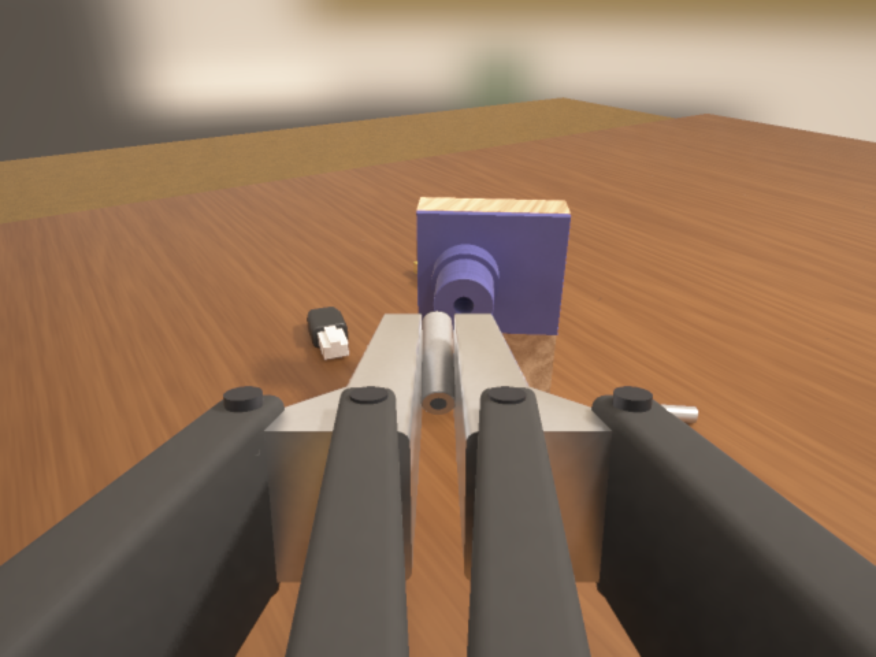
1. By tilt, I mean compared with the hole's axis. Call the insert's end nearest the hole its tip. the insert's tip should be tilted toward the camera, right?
no

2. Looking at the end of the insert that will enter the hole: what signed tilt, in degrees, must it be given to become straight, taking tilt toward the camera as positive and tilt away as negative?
-10°

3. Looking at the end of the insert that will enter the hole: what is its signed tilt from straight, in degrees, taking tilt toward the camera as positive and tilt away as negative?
10°

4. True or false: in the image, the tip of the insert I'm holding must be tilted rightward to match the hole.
True

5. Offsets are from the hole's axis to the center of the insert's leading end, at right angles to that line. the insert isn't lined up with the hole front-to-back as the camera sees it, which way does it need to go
back, away from the camera

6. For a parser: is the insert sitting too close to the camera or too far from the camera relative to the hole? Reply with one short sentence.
It is too close to the camera.

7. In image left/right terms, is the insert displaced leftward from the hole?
Yes

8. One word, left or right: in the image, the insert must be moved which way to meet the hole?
right

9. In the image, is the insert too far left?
Yes
